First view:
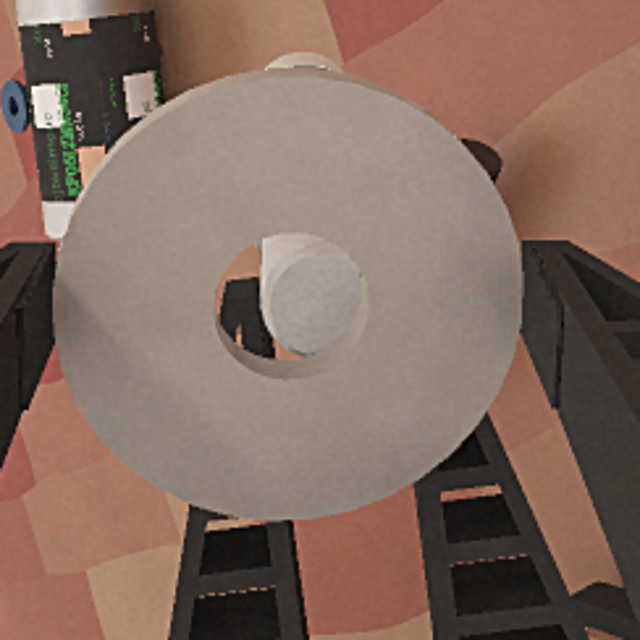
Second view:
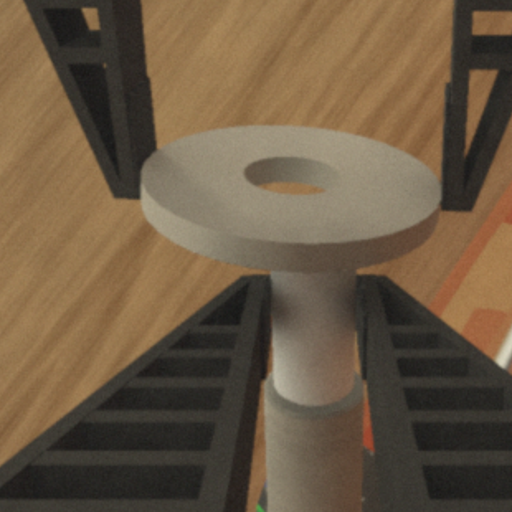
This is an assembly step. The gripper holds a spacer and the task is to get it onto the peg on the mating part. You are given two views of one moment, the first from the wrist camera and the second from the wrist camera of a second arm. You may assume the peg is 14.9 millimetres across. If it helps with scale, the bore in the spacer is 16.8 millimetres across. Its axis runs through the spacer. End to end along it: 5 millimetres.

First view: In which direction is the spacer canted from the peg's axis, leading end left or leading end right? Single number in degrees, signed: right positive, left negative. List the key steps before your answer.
Leading end at (287, 290)
10 mm back along its center line: (295, 325)
If it were straight, that would be at (288, 326)
The difference has a component of 7.1 px right
At about 9.64 px/mm, that's 7.1 / 9.64 = 0.7 mm
Its tail end leans asin(0.7 / 10) = 4° that way, so its leading end points left
Final answer: -4

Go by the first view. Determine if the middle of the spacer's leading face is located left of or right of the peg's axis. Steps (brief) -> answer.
Leading end at (287, 290), peg at (325, 305)
Gap along the axis ≈ 5.0 mm
Pushed straight on, it lands at (286, 273)
Its miss has a component of 36.3 px left
Scale that way ≈ 8.68 px/mm
Offset = 36.3 / 8.68 = 4.2 mm
Final answer: left

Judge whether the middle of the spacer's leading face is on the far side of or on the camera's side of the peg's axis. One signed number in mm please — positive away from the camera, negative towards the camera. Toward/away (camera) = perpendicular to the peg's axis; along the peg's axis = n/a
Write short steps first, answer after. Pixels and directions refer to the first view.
The first view: leading end at (287, 290), peg at (325, 305)
The second view: leading end at (290, 201), peg at (313, 238)
Let g be the gap along the axis, d the offset away from the first view's camera, and s the offset to the right in the first view
s ≈ -4.2 mm
In the first view it looks -2.1 mm out along the axis: 0.39 g + 0.92 d + 0.03 s = -2.1
In the second view it looks 6.5 mm out along the axis: 0.89 g - 0.45 d - 0.03 s = 6.5
Solving: g = 5.0 mm, d = -4.3 mm
Final answer: -4.3
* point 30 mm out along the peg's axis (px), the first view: (339, 430)
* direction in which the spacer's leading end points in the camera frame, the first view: [-0.08, -0.21, 0.97]
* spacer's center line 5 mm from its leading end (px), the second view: (292, 174)
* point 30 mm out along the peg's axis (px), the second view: (313, 67)
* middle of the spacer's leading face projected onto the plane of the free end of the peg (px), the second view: (291, 227)
